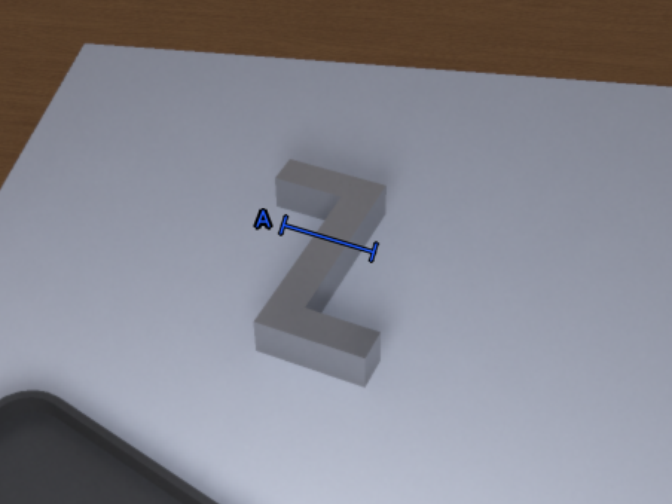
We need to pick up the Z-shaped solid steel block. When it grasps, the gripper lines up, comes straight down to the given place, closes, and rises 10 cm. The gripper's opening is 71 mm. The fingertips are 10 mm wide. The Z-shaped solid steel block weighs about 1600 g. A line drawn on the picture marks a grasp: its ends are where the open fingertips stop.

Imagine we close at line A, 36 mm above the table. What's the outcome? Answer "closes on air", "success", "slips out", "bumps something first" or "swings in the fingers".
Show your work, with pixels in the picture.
Open fingertips: (283, 225) and (373, 252)
Way in: clear.
Between the pads: nothing. They close 7 mm short of it.
Answer: closes on air
